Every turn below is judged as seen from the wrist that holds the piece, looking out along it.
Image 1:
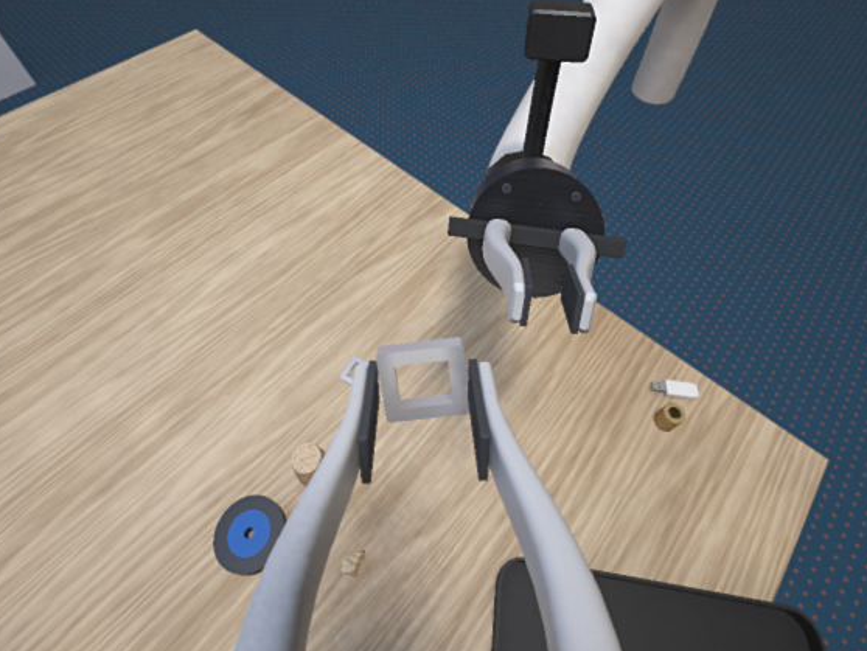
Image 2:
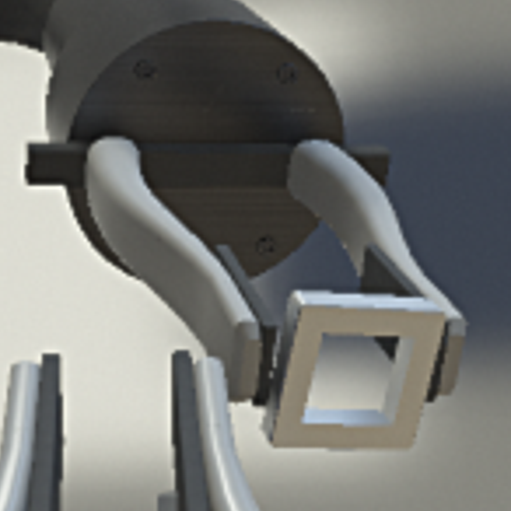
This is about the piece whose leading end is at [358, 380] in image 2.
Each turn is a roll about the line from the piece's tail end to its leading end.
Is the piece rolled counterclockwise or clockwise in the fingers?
counterclockwise
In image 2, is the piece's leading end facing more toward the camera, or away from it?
toward
